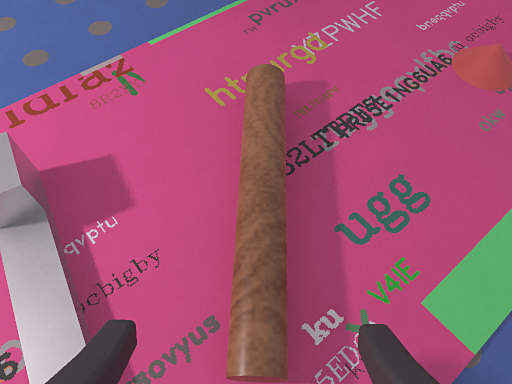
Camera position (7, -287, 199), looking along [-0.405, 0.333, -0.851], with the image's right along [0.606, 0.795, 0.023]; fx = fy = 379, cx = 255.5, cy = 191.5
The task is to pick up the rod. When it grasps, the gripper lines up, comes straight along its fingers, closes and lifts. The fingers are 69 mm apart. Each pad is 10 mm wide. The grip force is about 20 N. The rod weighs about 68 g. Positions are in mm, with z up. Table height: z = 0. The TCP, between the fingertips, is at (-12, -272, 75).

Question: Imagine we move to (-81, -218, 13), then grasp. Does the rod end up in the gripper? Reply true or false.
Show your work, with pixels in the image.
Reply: Open fingertips: (190, 194) and (311, 197)
Their height above the table: 13 mm
Way in: clear.
The fingers overlap it by 25 mm from their tips.
Width at the pads: 27 mm
Once gripped, the pads press on it head-on.
Weight: about 68 g
Center of mass: (262, 195)
The pads can hold that.
Answer: true

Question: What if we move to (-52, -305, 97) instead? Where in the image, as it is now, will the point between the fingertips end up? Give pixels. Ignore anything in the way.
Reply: (65, 271)

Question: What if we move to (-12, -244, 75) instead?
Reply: (314, 283)

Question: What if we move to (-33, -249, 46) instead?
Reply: (260, 272)

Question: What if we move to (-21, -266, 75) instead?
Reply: (245, 300)
